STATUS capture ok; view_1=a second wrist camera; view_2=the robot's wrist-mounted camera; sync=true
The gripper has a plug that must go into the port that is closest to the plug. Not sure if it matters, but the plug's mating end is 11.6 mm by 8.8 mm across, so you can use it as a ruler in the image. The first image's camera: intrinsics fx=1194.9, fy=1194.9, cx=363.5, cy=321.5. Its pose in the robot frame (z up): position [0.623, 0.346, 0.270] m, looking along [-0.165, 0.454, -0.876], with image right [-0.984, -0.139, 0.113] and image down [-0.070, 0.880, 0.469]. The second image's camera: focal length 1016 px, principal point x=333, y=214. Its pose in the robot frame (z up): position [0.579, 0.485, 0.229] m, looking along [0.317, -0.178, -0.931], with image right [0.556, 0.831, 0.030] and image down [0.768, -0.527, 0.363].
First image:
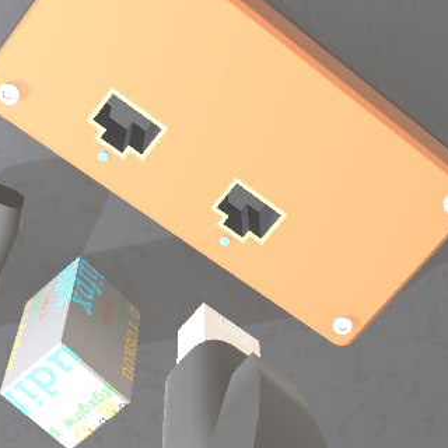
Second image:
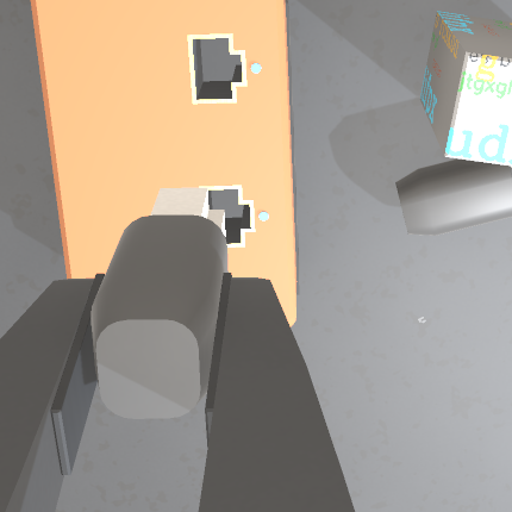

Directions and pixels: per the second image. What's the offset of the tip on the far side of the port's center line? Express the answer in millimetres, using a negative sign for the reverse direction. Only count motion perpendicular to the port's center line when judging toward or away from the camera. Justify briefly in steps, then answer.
The second image: tip at x=186, y=226, port at x=212, y=69
The first image: tip at x=219, y=335, port at x=249, y=211
Let g be the gap along the axis, d the offset away from the second image's camera, and s the offset to the right in the second image
s ≈ 3.5 mm
In the second image it looks 22.0 mm out along the axis: 0.24 g + 0.97 d - 0.03 s = 22.0
In the first image it looks 20.0 mm out along the axis: 0.39 g - 0.82 d + 0.43 s = 20.0
Solving: g = 62.7 mm, d = 7.3 mm
So: 7.3

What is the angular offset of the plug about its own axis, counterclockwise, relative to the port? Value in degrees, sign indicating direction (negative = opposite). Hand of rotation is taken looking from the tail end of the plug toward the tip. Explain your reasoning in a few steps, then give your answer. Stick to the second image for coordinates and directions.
Across its tip, its midline runs from x=154, y=226 to x=217, y=225
Matched to the port, that would run from x=154, y=227 to x=217, y=224
So it's rolled about 2° clockwise
So: -2

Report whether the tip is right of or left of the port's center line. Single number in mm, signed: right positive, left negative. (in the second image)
3.5

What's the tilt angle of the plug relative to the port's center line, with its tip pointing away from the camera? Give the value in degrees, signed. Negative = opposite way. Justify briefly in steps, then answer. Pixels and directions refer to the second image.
If it were straight, the plug would be seen about 23° from end-on
It's seen about 22° from end-on
Its tail end leans 23 - 22 = 1° toward the camera, so its tip points away from the camera
So: 1
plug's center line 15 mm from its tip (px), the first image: x=220, y=383
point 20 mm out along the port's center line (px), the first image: x=252, y=250
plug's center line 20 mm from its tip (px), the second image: x=171, y=284
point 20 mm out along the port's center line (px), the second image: x=203, y=95
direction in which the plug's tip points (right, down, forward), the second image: [-0.04, -0.35, 0.94]
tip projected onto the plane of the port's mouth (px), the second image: x=219, y=108
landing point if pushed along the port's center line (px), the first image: x=217, y=192
